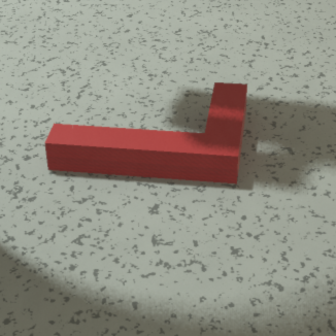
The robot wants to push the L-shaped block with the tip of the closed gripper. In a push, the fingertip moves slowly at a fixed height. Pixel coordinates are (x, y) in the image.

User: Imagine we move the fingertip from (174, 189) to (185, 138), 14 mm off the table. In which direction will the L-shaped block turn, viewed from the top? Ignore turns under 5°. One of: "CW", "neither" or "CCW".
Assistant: CCW
